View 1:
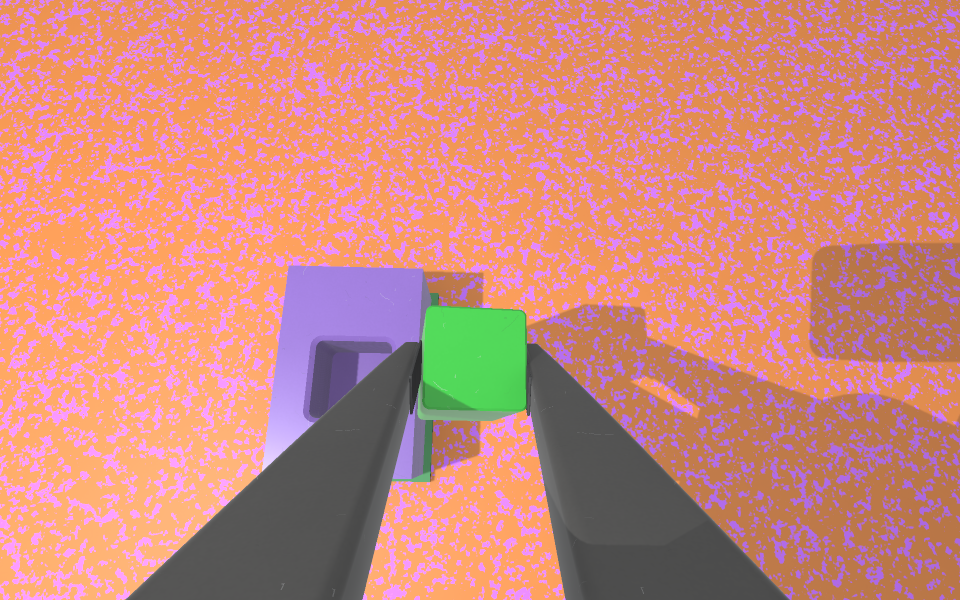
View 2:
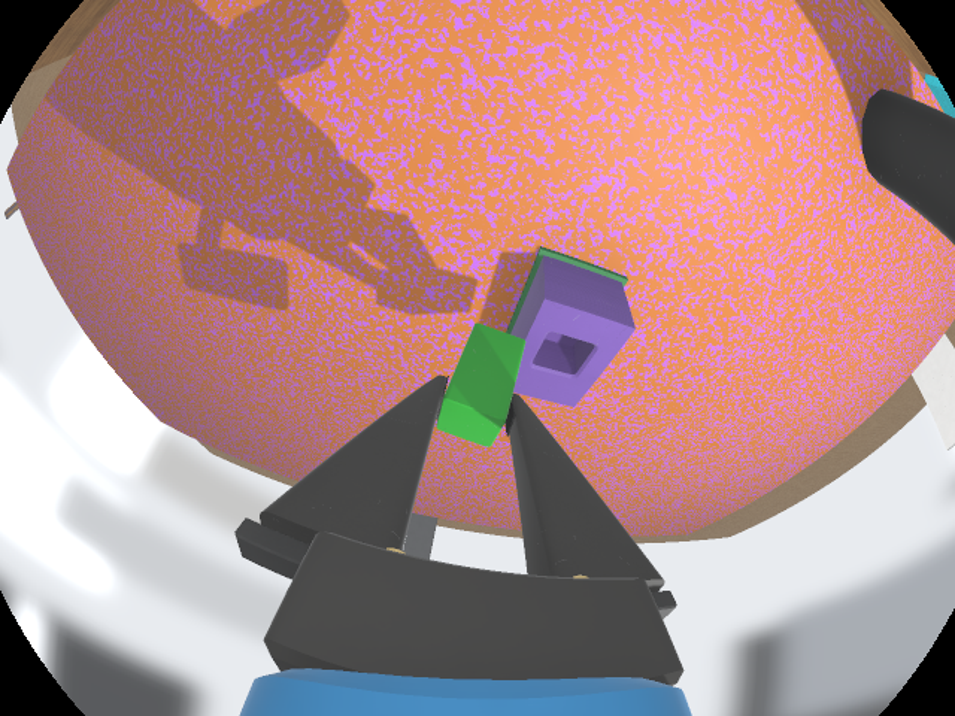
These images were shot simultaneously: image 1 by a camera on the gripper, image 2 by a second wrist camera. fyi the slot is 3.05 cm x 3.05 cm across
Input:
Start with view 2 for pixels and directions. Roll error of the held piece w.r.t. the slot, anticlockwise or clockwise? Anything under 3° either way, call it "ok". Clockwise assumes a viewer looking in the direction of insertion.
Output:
ok

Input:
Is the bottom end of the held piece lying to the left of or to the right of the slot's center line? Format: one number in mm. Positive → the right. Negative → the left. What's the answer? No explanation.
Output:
-40.2

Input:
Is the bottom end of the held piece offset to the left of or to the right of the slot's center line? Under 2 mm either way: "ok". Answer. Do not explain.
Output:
left

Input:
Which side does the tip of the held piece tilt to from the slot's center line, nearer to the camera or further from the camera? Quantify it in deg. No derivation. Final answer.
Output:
2° further

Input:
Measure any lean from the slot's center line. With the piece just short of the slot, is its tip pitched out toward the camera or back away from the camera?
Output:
Back away from the camera

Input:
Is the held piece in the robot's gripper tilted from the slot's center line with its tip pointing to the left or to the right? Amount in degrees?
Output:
7° right

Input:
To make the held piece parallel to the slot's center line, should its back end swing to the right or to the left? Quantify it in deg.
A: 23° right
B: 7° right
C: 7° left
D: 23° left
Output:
B

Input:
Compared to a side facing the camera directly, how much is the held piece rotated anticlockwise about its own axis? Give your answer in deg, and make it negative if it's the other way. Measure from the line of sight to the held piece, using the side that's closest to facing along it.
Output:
-1

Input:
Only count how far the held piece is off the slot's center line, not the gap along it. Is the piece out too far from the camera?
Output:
No
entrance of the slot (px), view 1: [350, 378]
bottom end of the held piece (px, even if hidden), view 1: [458, 380]
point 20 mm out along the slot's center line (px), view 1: [337, 371]
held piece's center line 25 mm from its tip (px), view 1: [465, 371]
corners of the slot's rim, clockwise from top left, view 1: [315, 339], [391, 341], [386, 419], [306, 417]
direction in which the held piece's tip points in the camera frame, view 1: [-0.14, 0.27, 0.95]
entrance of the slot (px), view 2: [562, 356]
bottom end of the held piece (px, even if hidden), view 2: [494, 348]
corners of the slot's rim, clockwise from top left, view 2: [549, 332], [596, 347], [574, 377], [531, 366]
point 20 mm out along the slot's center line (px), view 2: [563, 382]
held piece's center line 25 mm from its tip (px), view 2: [483, 381]
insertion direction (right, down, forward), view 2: [0.14, -0.73, 0.66]
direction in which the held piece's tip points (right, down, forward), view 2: [0.26, -0.70, 0.67]
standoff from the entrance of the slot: 9.0 mm
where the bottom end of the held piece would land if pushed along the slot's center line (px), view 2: [496, 337]
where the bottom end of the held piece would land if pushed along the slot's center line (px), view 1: [458, 383]
